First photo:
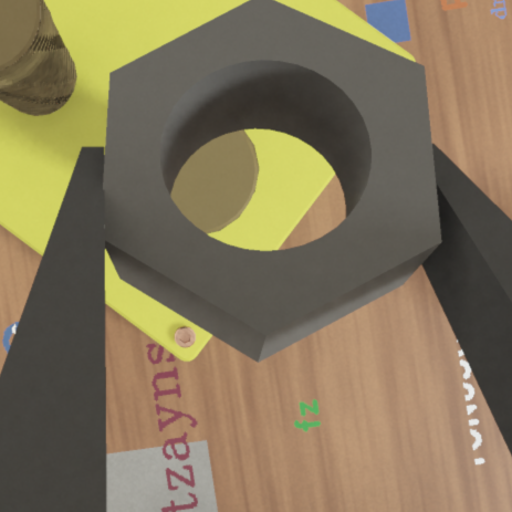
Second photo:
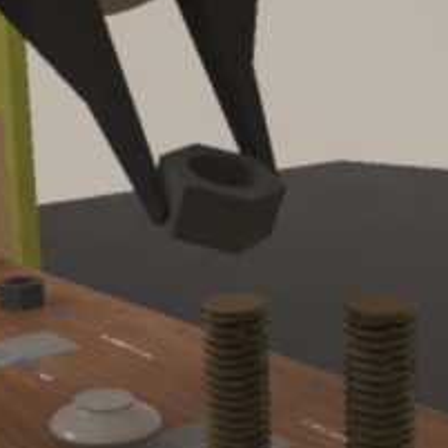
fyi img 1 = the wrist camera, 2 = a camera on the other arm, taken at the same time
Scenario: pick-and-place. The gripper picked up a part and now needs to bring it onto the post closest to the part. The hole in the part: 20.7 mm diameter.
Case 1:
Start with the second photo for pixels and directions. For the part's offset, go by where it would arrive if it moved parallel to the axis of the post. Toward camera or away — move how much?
1.4 mm toward the camera.
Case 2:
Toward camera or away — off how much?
1.4 mm away from the camera.
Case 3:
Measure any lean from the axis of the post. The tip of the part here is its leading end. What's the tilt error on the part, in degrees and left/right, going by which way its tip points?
15.6° left
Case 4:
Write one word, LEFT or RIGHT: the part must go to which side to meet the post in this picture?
RIGHT
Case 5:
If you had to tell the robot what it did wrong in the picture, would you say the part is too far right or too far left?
I'd say it's too far left.
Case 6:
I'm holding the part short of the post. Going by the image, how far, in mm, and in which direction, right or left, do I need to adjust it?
7.0 mm, right
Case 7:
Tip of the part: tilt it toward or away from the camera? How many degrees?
Toward, 16.2°
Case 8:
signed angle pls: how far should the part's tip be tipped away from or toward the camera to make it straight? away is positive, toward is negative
-16.2°
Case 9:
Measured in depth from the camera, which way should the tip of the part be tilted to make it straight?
Toward the camera
